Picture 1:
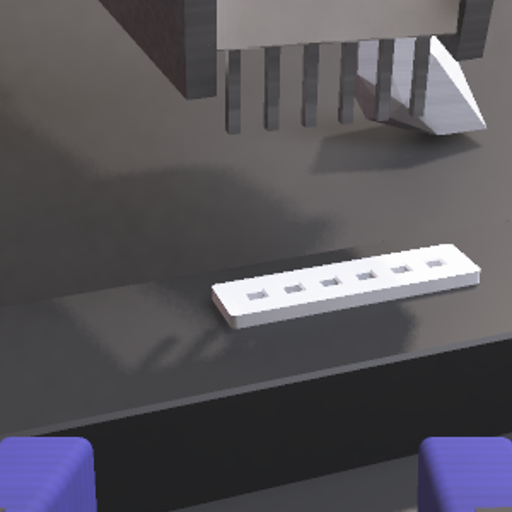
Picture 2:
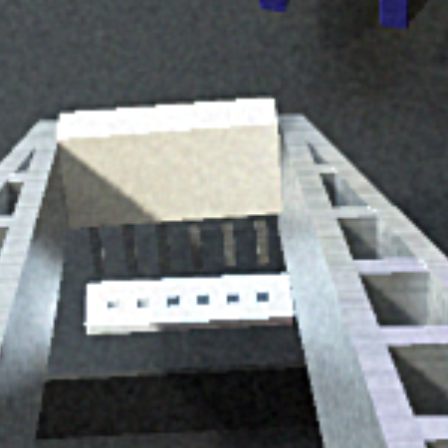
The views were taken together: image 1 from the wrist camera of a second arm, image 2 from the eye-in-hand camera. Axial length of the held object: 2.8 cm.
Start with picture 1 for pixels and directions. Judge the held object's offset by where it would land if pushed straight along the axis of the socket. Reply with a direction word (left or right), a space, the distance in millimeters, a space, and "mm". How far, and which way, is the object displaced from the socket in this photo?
left 2.5 mm
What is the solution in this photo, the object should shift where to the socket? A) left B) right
B
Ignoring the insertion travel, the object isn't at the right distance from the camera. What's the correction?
Bring it closer to the camera.
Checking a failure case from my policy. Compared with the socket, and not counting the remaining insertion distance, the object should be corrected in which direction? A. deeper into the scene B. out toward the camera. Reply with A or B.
B
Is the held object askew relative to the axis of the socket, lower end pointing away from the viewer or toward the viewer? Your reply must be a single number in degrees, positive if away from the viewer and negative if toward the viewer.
2.3
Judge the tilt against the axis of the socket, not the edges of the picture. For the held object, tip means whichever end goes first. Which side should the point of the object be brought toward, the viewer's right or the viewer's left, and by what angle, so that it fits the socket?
The viewer's right, 3.3°
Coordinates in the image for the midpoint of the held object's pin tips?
x=327, y=123
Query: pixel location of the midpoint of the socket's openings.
x=347, y=277
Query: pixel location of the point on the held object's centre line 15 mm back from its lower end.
x=332, y=3
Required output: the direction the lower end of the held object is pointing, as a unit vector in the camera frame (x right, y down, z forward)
[-0.04, 0.80, 0.60]
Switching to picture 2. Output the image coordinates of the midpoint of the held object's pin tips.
x=181, y=266
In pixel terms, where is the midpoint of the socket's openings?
x=189, y=299
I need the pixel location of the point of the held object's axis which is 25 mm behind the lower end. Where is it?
x=168, y=133
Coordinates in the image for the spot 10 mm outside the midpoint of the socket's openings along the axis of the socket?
x=187, y=256
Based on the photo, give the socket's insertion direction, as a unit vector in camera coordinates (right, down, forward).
[0.04, 0.88, 0.48]
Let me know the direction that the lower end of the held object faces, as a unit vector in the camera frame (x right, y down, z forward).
[0.08, 0.90, 0.43]
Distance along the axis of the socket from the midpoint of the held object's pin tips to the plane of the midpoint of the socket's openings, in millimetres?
17.5 mm
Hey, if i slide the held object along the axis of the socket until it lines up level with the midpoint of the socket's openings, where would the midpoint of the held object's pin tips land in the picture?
x=185, y=345
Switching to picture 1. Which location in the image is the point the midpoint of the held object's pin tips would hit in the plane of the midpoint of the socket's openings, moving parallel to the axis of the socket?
x=328, y=248
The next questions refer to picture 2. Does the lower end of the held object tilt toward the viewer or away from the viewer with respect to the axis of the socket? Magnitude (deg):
Toward, 3.3°
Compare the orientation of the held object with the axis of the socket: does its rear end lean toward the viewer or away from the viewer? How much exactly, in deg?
Away, 3.3°
